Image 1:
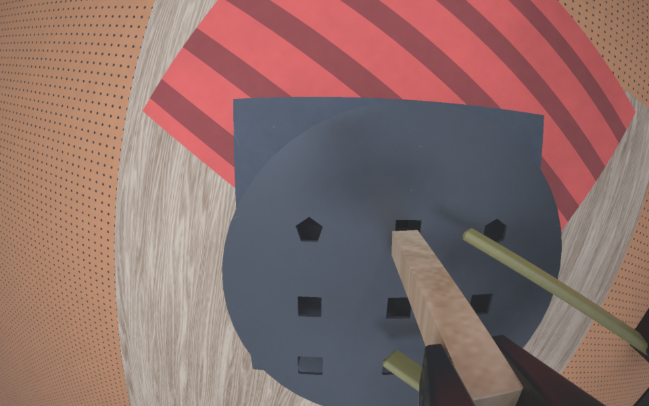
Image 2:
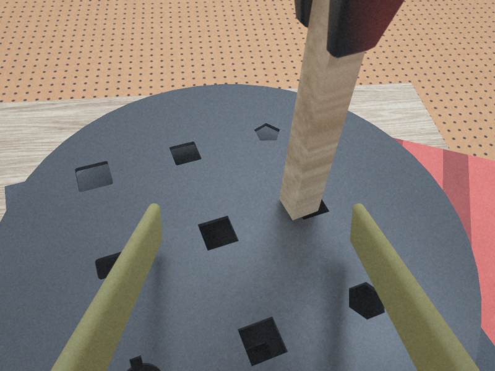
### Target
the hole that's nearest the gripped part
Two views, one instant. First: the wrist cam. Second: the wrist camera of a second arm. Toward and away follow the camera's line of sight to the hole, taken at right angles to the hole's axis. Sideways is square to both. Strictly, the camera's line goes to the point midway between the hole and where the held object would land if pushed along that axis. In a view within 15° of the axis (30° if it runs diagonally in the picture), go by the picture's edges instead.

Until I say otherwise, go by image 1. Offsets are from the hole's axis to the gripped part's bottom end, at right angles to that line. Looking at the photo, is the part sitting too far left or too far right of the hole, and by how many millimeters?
Too far left, 3.3 mm
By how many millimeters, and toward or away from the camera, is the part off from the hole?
3.1 mm away from the camera.
